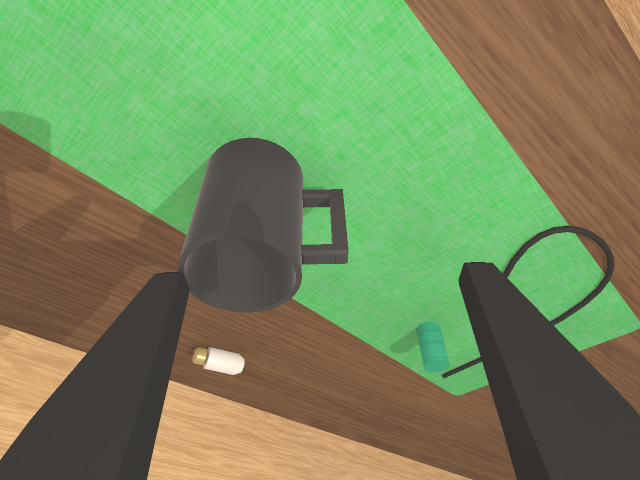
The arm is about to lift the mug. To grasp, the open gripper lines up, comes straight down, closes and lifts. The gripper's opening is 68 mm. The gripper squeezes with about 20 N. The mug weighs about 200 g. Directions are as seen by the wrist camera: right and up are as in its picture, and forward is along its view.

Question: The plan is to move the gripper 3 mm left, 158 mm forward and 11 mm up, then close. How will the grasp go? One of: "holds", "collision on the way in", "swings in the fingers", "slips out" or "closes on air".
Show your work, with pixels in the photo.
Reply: Open fingertips: (262, 237) and (371, 234)
Their height above the table: 63 mm
Way in: clear.
The fingers overlap it by 29 mm from their tips.
Width at the pads: 31 mm
Once gripped, the pads press on it about 5° from head-on.
Weight: about 200 g
Center of mass: (259, 216), 39 mm horizontally from the middle of where it's gripped
The pads can hold that.
Answer: holds

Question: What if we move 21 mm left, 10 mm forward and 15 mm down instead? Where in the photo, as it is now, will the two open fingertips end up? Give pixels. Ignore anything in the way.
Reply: (120, 333) and (372, 325)

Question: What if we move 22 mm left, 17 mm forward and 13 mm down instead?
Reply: (129, 320) and (365, 312)

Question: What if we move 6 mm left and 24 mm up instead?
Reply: (160, 183) and (435, 174)

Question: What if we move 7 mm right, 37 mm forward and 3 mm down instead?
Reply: (242, 278) and (446, 272)

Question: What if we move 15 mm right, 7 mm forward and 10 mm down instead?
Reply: (249, 315) and (508, 306)

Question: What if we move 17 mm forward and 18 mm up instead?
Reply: (204, 210) and (440, 202)

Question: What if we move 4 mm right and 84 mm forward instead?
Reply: (254, 262) and (406, 257)
